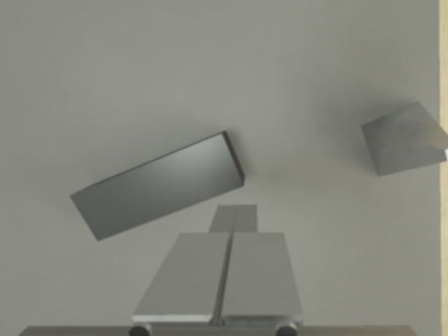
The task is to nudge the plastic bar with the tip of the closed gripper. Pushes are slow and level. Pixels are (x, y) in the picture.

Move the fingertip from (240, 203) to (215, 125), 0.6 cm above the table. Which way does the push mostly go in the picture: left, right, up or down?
up

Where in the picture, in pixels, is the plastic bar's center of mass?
(162, 185)

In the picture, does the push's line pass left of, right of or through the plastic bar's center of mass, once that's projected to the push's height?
Right of it

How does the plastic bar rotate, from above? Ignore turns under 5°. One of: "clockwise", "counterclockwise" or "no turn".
counterclockwise
